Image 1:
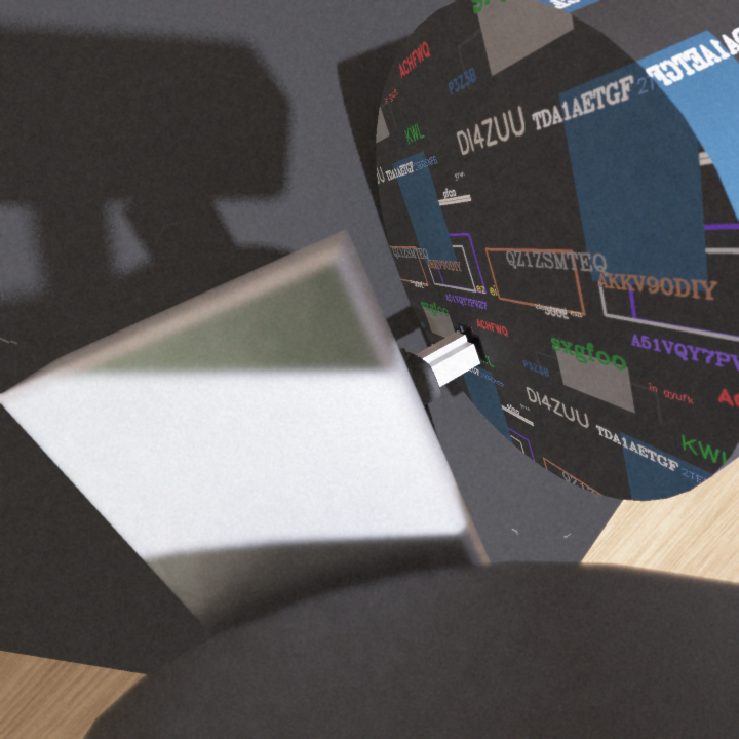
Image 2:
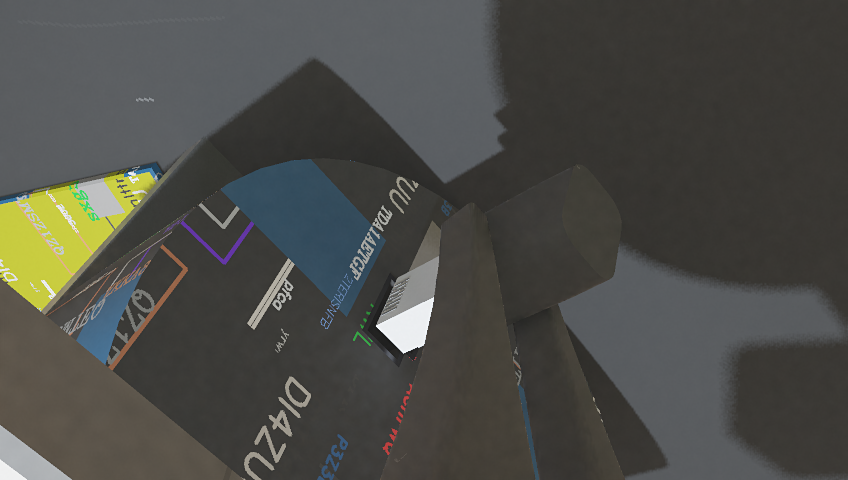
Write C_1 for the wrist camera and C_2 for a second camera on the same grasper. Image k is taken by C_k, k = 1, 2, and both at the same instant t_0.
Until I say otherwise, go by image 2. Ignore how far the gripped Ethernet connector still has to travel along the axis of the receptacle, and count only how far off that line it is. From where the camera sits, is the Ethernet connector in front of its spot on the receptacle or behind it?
in front
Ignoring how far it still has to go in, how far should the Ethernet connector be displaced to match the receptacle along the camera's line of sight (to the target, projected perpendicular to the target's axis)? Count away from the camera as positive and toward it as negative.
+1 mm
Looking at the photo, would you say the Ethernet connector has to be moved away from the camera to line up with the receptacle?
Yes
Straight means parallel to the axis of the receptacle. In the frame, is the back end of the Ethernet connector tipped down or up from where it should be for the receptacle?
up
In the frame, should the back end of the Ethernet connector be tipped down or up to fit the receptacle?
down
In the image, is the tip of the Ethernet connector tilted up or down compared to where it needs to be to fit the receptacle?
down
